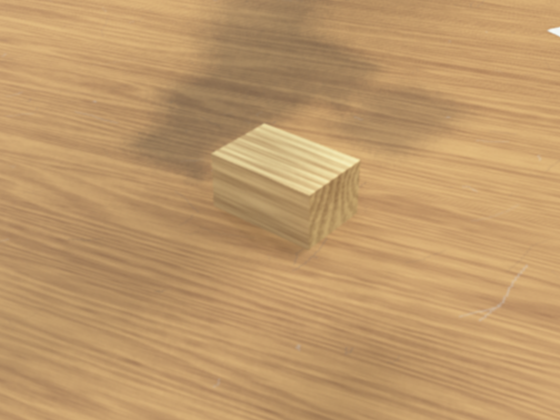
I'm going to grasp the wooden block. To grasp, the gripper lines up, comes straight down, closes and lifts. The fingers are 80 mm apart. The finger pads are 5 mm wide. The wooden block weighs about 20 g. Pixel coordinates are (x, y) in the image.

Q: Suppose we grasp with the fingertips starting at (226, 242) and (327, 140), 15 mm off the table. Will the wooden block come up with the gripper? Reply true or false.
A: true
